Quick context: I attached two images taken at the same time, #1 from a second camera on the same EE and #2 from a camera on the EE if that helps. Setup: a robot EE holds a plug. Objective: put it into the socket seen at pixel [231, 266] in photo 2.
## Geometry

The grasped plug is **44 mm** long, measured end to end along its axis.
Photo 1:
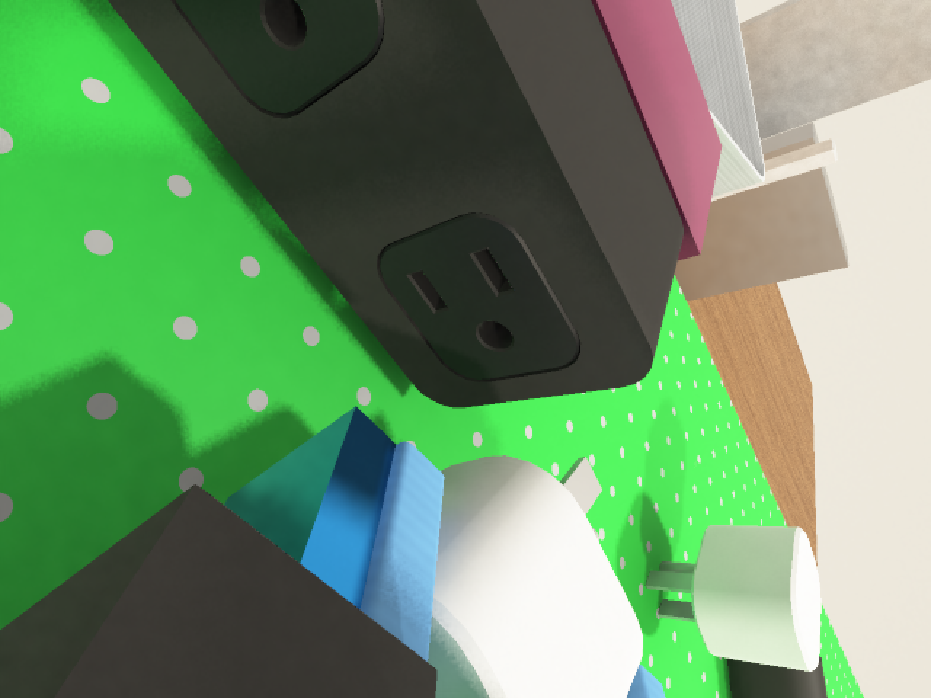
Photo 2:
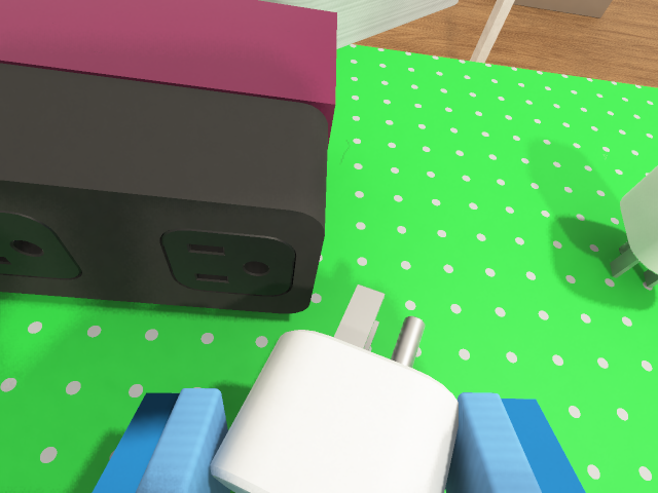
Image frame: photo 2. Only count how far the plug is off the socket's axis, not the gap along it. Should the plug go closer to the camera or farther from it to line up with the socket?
Closer
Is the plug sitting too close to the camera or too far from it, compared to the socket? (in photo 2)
Too far
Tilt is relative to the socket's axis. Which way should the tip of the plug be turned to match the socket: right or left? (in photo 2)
Left
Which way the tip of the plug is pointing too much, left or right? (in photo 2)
It points too much to the right.
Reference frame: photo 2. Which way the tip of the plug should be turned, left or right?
It should be turned to the left.
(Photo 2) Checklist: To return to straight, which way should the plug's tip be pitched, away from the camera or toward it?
The tip should be pitched 2.3° toward the camera.
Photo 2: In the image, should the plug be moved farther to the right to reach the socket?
No
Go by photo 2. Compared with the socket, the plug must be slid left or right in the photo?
Left
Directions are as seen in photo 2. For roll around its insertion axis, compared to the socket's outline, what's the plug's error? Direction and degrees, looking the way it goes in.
Counterclockwise 8.9°
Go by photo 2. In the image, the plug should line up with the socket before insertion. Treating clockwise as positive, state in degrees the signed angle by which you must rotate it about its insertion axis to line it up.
+8.9°
